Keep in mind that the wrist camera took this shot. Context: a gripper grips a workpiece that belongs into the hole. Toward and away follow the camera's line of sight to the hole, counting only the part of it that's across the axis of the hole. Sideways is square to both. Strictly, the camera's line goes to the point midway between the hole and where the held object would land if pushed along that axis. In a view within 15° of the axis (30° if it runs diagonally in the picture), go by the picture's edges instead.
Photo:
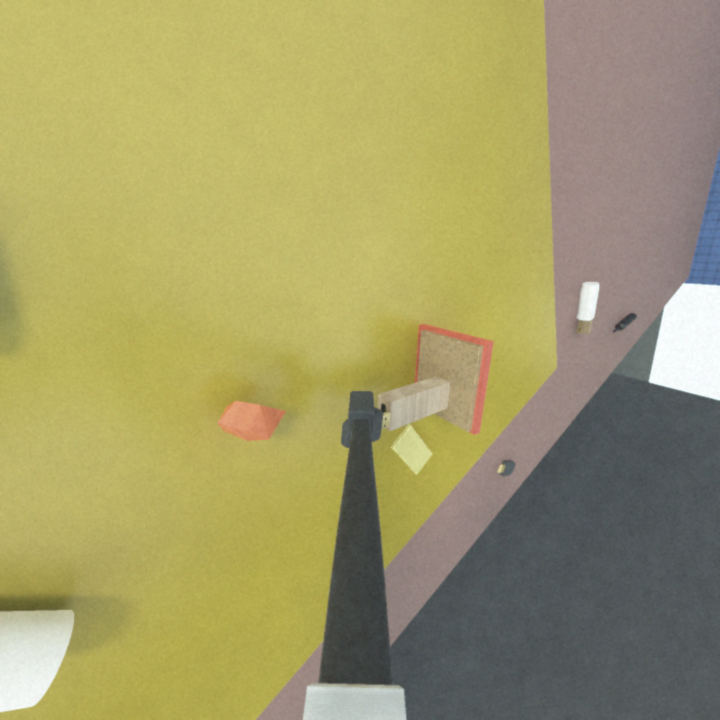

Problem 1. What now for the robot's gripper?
Swing the workpiece's tail end 7.4 degrees farther from the camera, pivoting on its leading end. Turn it 2.1 degrees counterclockwise, as seen from its tail end. Move the workpiece 3.6 mm up in the image and 2.5 mm farther from the camera. Then guide it straight in.
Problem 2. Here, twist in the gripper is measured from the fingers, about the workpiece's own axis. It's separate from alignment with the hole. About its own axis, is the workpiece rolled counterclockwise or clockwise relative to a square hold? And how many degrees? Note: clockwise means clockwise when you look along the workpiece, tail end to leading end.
Clockwise, 0.4 degrees
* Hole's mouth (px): (383, 412)
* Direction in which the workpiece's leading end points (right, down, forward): [0.75, -0.13, 0.65]
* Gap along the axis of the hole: 0.5 mm
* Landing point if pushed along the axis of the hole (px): (389, 419)
